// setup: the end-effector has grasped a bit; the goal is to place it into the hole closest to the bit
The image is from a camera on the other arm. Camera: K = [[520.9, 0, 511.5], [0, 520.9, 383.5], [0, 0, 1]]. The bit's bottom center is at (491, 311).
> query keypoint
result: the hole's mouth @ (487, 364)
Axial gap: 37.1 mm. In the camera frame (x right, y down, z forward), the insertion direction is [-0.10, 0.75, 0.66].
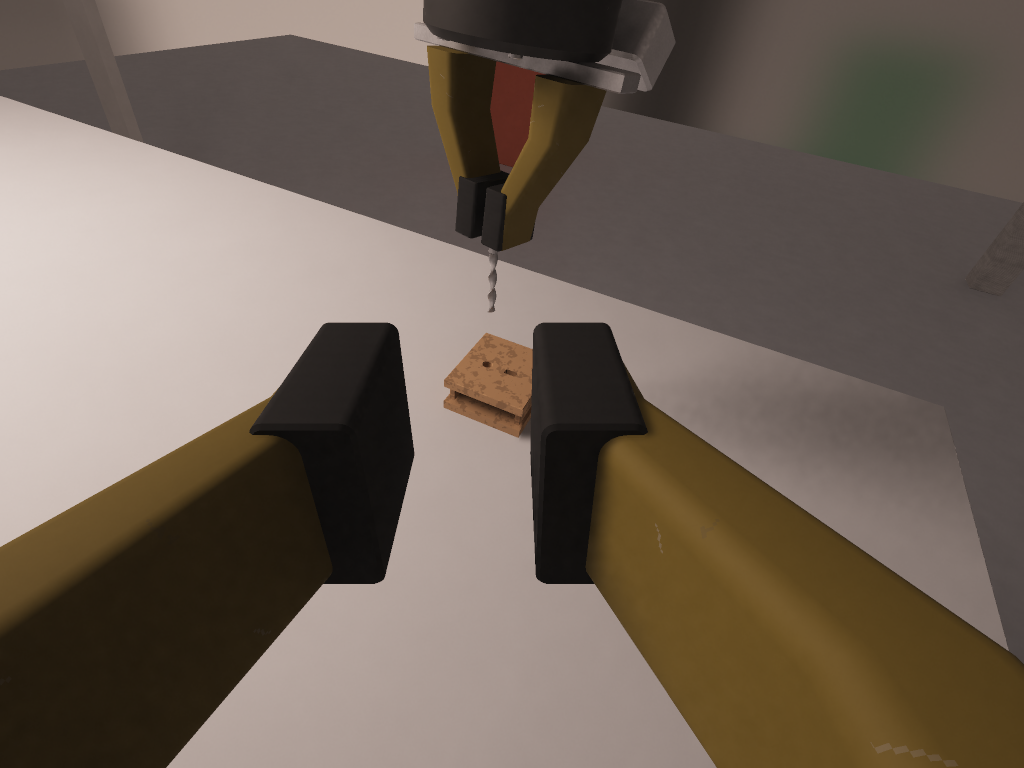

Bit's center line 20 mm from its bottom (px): (492, 279)
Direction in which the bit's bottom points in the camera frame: [-0.06, 0.68, 0.73]
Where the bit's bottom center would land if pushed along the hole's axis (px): (486, 365)
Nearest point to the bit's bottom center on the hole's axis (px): (492, 310)

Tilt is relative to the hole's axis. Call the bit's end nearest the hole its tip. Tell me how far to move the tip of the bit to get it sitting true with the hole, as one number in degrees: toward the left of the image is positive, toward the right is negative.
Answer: 3°

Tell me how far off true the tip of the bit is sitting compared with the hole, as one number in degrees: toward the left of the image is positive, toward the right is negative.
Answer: -3°

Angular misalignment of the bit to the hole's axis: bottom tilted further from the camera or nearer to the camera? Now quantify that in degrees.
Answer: 5° further

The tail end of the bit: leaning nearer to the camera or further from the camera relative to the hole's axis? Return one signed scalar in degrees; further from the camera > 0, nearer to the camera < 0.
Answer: -5

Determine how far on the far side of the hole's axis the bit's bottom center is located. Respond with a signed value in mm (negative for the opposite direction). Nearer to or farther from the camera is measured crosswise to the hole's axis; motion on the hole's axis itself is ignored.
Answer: -0.9
